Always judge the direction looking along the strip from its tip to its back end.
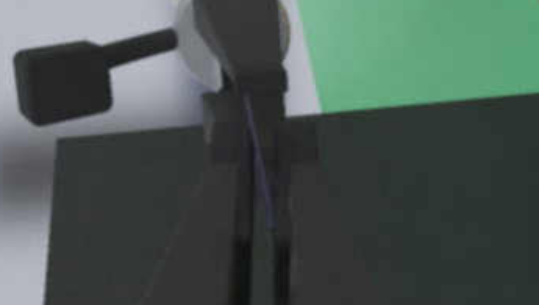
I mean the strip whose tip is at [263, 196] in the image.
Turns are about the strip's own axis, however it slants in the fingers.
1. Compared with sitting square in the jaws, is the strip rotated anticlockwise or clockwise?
clockwise
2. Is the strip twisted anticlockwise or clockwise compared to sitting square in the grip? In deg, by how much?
clockwise, 13 deg
